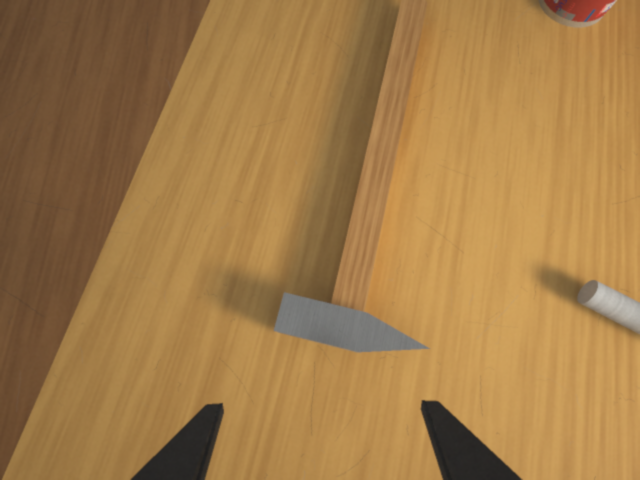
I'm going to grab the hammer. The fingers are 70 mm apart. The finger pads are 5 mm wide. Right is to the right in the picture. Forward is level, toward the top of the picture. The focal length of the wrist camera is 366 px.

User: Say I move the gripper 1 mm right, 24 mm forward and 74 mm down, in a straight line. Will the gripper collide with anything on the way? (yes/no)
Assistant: yes

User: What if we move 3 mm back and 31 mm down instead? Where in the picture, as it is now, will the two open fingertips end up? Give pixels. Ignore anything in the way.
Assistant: [241, 404] and [402, 401]

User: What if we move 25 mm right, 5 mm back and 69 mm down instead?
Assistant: [302, 398] and [434, 396]

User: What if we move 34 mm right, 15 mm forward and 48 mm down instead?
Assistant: [319, 358] and [462, 356]
